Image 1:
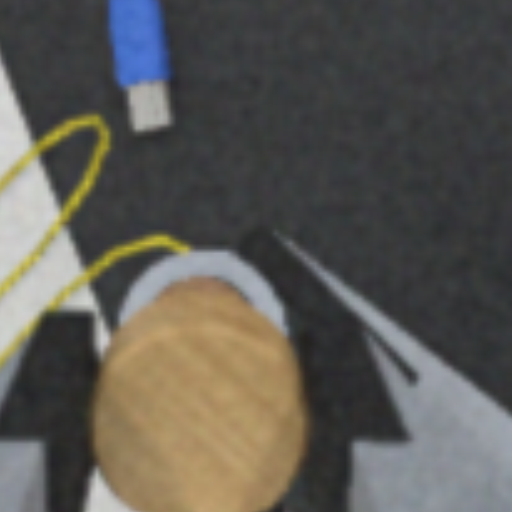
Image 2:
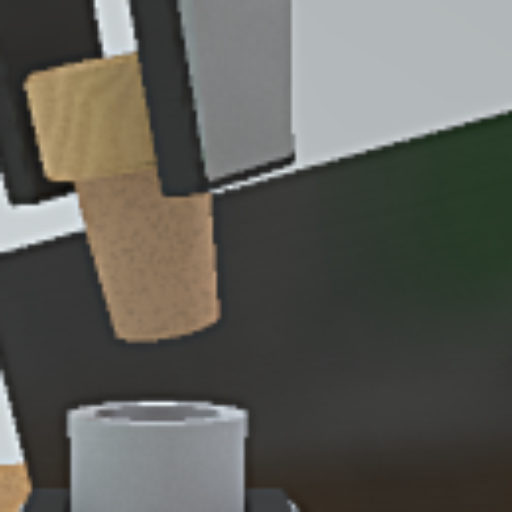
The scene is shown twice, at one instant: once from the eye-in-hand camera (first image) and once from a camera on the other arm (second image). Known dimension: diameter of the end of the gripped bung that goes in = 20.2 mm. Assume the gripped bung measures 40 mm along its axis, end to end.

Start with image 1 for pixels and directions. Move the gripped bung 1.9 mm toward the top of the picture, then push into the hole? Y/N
No. That move goes the wrong way. Swing the gripped bung's back end 2.5° to the left and 16.8° toward the top of the picture, pivoting on its tip. Shift the gripped bung 1.9 mm toward the bottom of the picture. Then push it straight in.
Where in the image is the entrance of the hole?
(201, 335)
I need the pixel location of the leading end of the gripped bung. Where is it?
(198, 327)
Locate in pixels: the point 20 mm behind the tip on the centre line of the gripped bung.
(198, 373)
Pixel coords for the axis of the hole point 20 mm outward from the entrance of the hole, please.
(195, 341)
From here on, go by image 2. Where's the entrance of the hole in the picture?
(157, 412)
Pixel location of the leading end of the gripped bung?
(167, 323)
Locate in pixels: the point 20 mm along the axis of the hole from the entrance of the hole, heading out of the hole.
(157, 289)
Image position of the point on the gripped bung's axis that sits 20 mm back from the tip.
(144, 198)
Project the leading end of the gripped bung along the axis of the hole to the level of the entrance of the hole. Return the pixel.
(166, 411)
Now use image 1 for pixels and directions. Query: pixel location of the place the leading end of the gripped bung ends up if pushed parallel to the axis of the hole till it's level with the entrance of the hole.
(202, 324)
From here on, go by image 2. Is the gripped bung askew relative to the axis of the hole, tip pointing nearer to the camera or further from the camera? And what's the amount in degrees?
further, 13.7°
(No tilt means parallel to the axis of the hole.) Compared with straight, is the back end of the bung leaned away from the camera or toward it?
Toward the camera
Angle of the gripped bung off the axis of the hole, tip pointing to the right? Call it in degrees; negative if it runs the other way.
10.1
